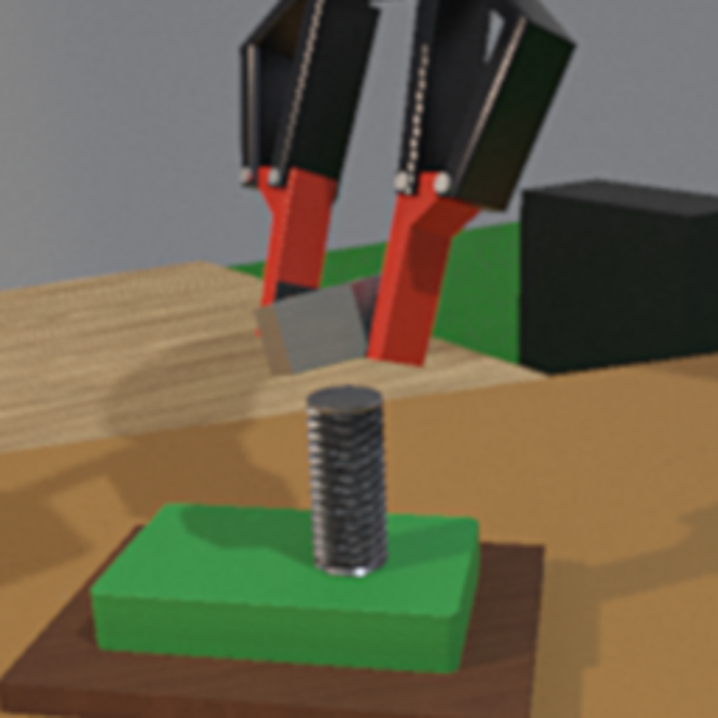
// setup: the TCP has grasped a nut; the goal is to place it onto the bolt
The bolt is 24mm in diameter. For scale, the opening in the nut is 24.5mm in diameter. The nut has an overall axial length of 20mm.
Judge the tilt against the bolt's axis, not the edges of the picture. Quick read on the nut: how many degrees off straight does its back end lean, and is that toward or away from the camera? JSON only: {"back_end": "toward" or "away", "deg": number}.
{"back_end": "away", "deg": 12}

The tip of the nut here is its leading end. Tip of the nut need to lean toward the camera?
No

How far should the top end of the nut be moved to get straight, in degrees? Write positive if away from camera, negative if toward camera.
-12°

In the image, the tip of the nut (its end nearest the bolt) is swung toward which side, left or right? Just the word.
right
